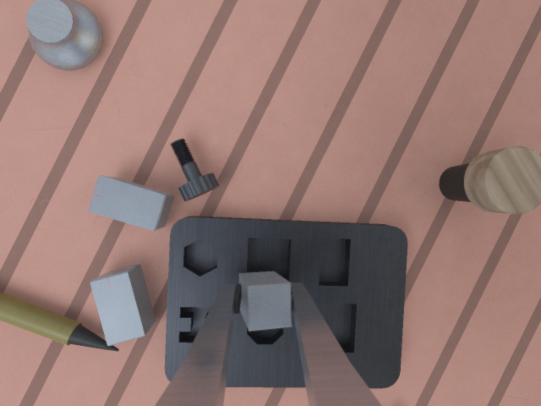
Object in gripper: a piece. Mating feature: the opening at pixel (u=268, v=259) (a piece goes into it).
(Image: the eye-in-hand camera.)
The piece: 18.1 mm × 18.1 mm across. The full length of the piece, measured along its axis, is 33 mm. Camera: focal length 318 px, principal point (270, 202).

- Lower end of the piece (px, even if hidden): (256, 289)
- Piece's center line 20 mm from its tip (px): (264, 299)
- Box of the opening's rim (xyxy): [246, 237, 291, 281]
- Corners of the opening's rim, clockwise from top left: (248, 237), (291, 239), (288, 281), (246, 280)
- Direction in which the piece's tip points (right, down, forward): [-0.21, 0.05, 0.98]
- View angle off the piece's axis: 16 deg
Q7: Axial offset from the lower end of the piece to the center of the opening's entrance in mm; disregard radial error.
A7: Unclear when looking along the axis: roughly 0 to 14 mm. A look from the side would settle it.
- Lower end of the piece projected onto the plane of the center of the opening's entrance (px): (256, 288)
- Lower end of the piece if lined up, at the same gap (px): (268, 260)
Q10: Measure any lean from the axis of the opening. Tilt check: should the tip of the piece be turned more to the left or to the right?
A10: right
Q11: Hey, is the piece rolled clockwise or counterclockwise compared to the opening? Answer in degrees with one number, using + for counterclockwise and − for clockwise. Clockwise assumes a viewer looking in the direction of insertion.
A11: 4
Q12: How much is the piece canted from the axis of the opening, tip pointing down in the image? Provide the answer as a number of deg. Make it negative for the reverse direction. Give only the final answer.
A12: 5
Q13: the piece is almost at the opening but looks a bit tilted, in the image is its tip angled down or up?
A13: its tip is angled down.
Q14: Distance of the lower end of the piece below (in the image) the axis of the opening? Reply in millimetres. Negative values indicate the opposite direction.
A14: 15
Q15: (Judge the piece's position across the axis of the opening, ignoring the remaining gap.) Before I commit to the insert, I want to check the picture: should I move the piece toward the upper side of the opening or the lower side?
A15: Move it toward the upper side in the picture.
